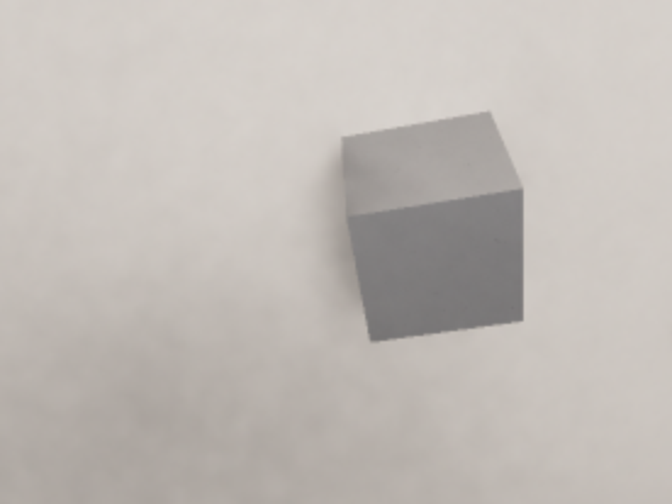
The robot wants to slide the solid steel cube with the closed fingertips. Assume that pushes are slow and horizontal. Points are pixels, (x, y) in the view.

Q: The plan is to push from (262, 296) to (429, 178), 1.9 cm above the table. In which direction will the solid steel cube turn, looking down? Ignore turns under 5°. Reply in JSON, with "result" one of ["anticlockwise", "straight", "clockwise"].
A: {"result": "clockwise"}
